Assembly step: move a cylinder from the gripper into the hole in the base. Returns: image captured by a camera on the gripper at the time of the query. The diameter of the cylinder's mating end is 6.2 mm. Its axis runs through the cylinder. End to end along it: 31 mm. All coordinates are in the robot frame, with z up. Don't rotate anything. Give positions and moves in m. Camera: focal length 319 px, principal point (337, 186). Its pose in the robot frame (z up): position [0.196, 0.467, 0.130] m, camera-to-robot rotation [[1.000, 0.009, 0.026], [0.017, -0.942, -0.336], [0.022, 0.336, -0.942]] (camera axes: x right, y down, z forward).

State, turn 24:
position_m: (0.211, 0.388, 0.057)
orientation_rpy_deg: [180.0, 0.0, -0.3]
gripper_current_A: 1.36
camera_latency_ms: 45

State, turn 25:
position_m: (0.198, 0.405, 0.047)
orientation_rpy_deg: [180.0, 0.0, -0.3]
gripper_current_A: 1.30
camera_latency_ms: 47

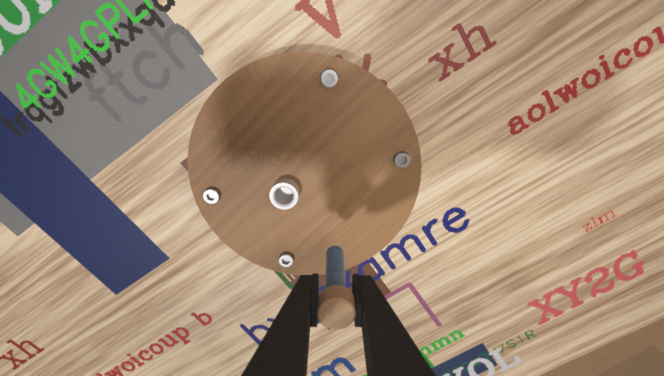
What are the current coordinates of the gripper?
(0.198, 0.405, 0.047)

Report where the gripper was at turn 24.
(0.211, 0.388, 0.057)

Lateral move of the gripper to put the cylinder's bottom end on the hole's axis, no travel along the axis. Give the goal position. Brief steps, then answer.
Now at (0.198, 0.405, 0.047)
Move by (-0.020, 0.015, 0.000)
x: 0.198 - 0.020 = 0.178
y: 0.405 + 0.015 = 0.420
z: 0.047 + 0.000 = 0.047
Final answer: (0.178, 0.420, 0.047)

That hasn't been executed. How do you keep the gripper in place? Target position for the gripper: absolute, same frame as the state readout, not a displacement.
(0.198, 0.405, 0.047)
